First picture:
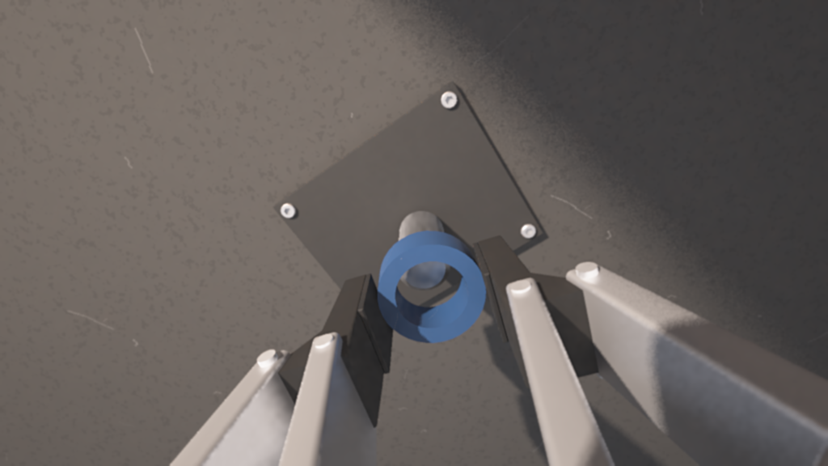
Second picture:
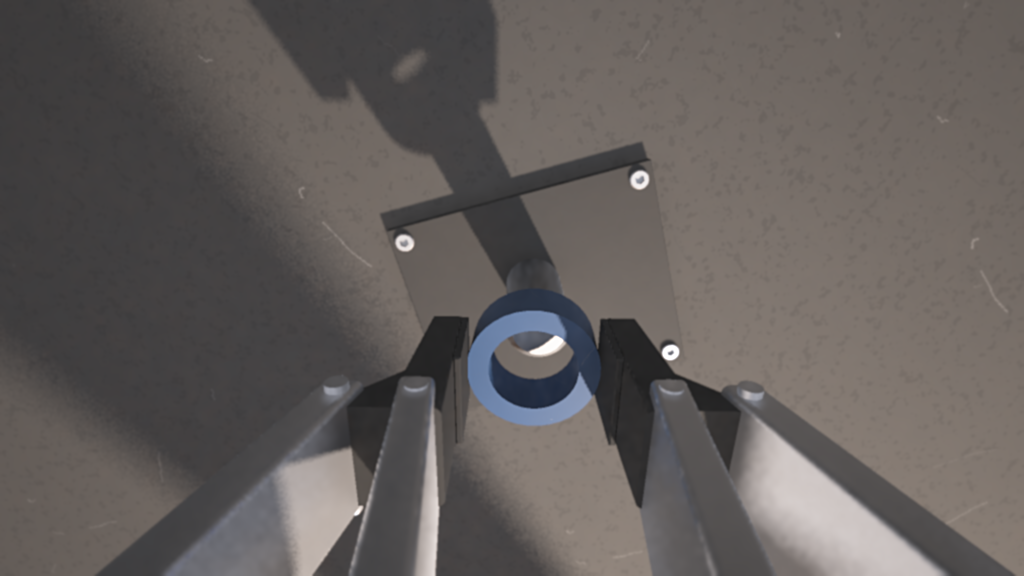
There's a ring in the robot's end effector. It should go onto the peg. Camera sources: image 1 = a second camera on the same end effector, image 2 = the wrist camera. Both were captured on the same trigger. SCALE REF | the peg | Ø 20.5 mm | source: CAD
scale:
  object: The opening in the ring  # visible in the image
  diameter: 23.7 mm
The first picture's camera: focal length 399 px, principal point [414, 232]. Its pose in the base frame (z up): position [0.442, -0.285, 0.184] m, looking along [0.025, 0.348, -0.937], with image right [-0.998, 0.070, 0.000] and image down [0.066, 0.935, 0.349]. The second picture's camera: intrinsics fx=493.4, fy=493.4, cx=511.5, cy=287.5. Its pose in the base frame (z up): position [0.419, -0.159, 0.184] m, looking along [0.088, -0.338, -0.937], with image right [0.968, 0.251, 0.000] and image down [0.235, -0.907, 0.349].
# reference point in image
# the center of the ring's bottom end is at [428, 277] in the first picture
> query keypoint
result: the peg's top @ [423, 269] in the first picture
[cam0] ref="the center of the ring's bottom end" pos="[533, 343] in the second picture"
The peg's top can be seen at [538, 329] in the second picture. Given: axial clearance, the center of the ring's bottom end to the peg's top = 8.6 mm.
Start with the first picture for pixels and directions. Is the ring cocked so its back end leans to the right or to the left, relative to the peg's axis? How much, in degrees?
2 degrees right
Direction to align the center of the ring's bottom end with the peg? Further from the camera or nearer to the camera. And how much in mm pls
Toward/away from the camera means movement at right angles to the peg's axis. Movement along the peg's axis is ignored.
0.8 mm further
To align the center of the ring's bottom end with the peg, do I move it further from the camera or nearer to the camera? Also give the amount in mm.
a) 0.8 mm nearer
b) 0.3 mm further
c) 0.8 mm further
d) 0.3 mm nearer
c
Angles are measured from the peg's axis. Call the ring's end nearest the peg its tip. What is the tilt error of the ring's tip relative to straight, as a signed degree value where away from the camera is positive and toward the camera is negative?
+3°
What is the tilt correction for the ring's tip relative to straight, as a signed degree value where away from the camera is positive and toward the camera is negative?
-3°
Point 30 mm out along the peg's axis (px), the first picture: [425, 311]
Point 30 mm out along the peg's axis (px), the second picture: [545, 381]
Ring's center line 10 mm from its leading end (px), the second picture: [533, 361]
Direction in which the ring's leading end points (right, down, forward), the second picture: [0.05, -0.38, 0.92]
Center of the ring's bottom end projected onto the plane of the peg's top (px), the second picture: [532, 331]
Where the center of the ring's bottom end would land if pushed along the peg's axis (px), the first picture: [428, 266]
